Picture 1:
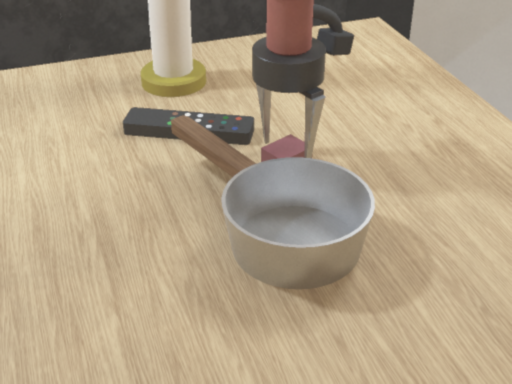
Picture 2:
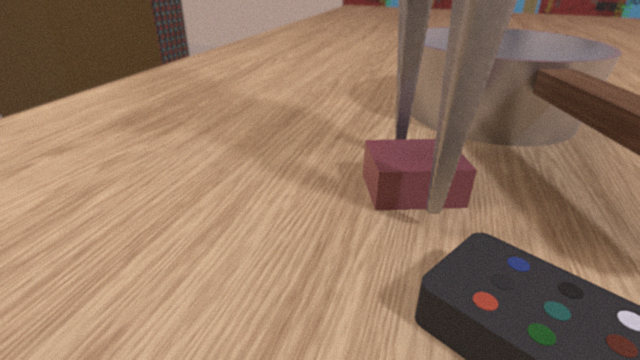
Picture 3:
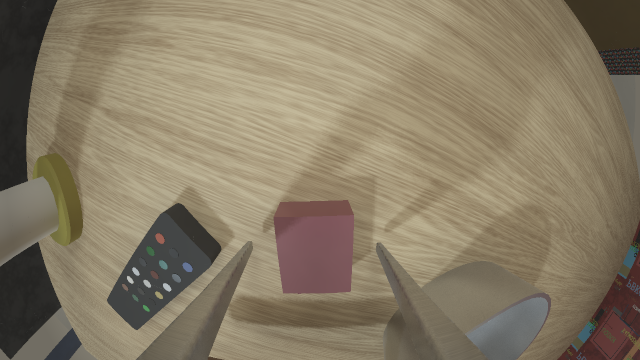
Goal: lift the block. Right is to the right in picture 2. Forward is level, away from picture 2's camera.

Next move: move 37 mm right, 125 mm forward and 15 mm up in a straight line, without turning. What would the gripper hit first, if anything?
The block
